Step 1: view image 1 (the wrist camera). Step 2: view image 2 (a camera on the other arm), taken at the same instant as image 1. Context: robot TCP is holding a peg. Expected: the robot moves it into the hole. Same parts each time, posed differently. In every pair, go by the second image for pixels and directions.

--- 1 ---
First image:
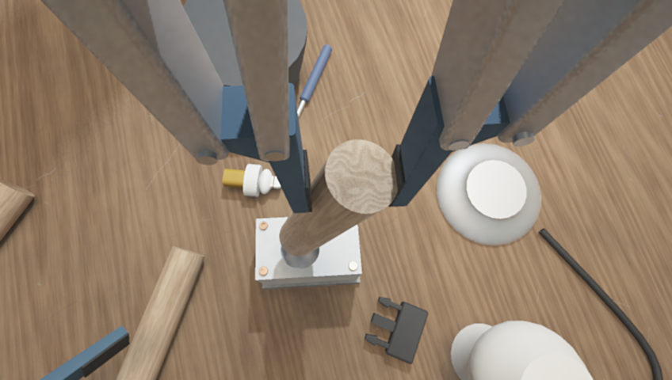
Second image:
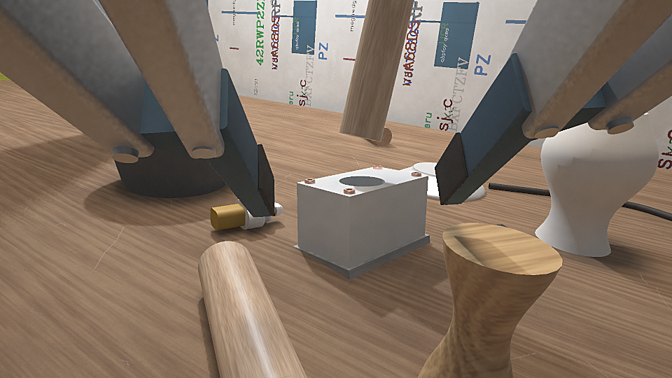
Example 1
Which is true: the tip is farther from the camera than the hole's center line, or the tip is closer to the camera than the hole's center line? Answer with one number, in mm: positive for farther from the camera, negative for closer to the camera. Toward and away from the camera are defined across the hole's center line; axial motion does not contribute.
3.0

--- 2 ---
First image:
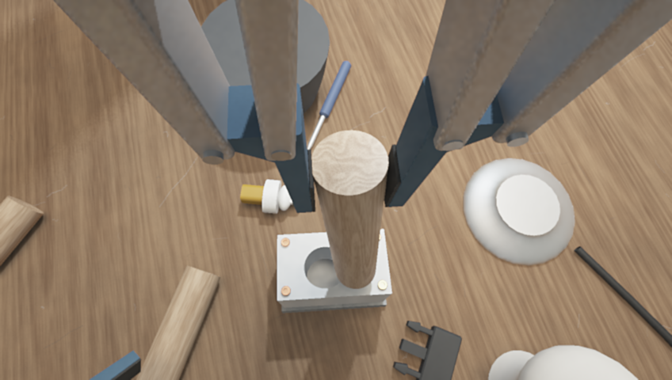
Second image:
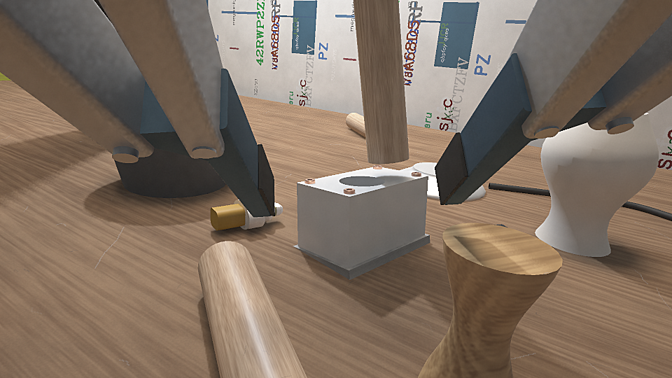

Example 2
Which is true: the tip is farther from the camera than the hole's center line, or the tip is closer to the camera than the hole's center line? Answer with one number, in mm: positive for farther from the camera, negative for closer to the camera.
11.7

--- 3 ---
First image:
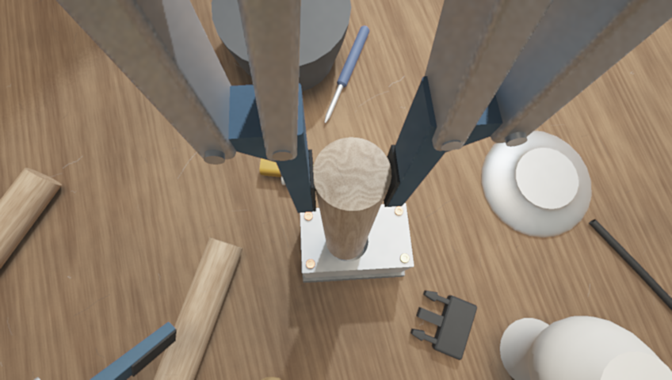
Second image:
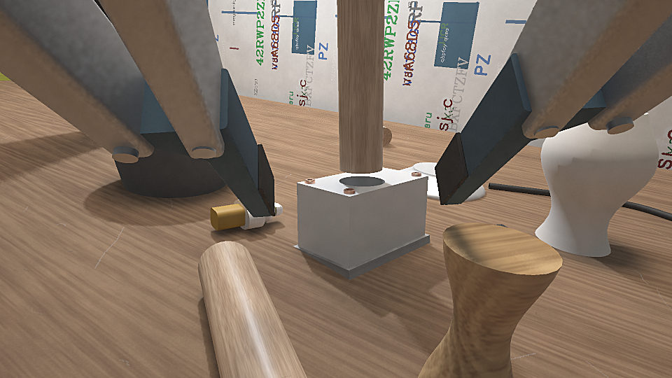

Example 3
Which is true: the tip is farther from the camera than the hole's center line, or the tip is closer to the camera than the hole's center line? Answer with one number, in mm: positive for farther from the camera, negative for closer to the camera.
-2.3

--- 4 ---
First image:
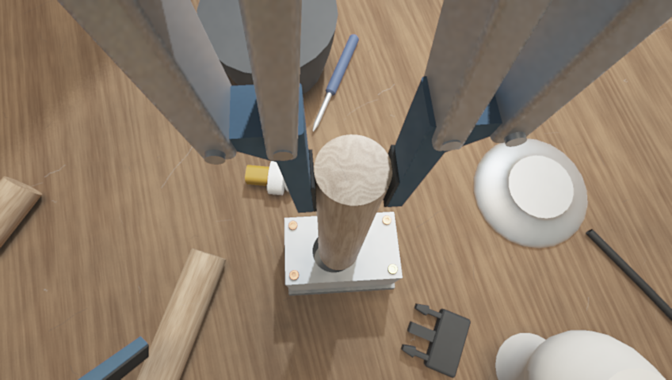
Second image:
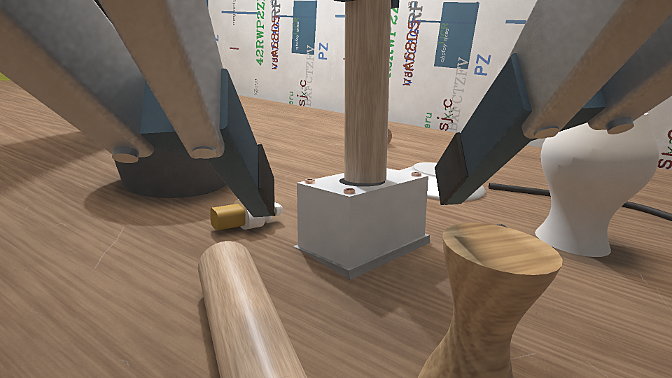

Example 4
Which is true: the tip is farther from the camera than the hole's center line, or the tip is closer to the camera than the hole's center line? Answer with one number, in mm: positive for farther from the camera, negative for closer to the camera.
2.5

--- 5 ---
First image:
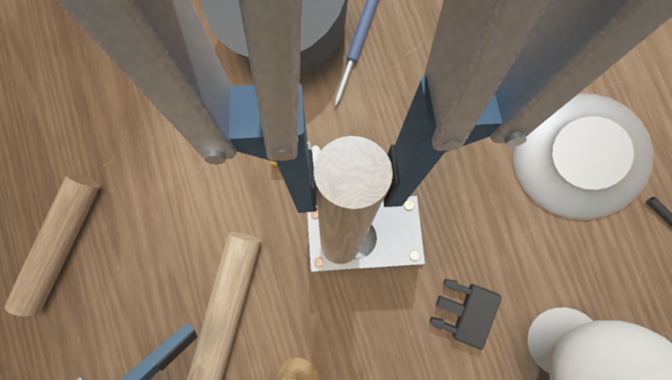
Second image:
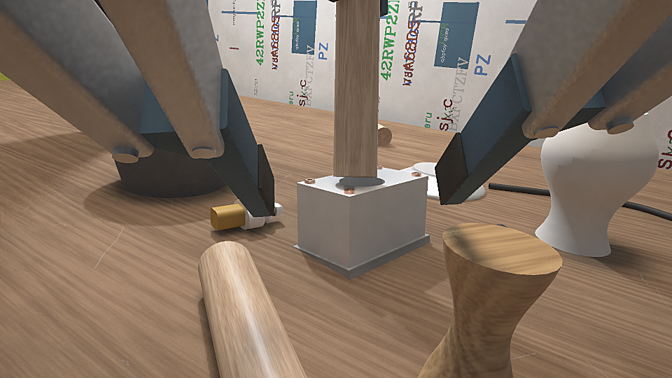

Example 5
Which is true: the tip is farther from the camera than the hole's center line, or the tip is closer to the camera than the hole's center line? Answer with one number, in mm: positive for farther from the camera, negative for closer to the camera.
-9.6

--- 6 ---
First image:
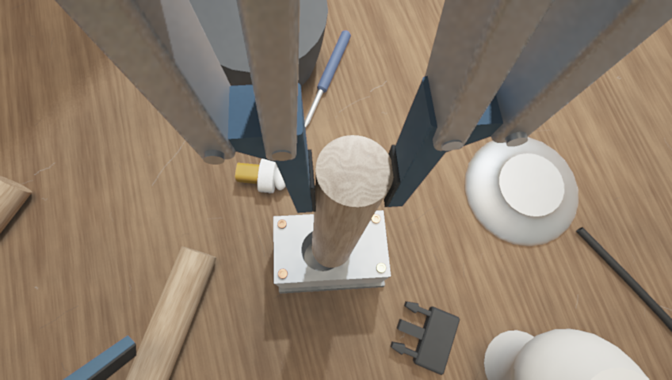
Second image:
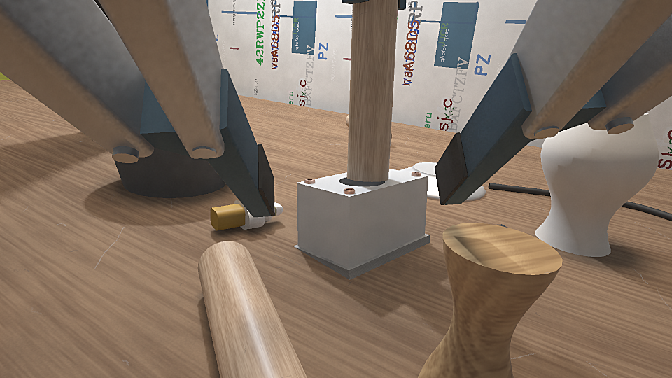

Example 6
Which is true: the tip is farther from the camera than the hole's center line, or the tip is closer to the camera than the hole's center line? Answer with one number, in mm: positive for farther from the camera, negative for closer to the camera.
4.9
